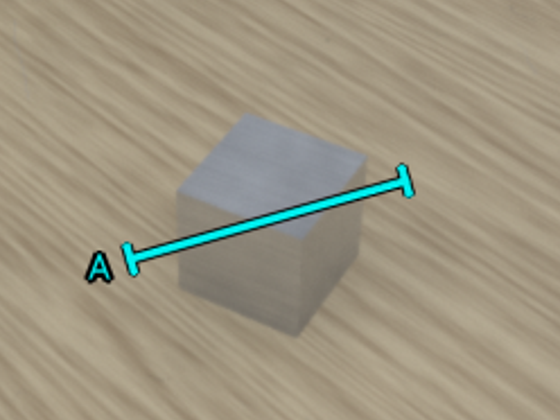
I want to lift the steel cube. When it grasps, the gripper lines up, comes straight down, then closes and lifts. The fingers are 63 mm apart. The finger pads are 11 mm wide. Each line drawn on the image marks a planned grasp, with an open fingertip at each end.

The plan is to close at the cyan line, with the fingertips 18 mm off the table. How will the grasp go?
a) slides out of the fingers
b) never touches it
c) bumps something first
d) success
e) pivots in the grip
d
